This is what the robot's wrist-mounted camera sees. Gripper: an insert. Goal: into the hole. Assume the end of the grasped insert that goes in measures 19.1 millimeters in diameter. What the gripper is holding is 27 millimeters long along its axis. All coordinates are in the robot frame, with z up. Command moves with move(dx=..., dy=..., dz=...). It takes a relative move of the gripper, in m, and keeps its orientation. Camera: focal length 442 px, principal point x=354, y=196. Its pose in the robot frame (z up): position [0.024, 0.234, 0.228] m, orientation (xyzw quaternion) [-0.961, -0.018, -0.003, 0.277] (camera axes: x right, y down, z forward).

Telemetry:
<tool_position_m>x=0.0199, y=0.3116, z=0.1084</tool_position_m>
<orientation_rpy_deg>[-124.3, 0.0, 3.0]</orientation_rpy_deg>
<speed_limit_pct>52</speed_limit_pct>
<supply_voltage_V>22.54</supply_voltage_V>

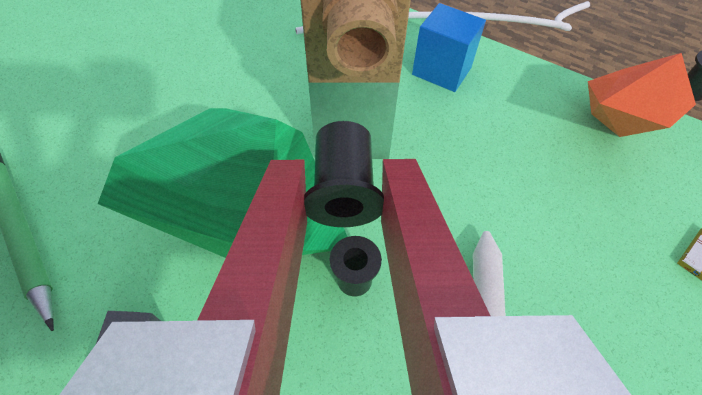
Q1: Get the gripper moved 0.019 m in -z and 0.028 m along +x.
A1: move(dx=0.0280, dy=0.0000, dz=-0.0190)
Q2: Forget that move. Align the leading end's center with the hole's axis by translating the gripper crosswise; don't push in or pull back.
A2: move(dx=0.0074, dy=0.0004, dz=0.0019)
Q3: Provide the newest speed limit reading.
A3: 52%
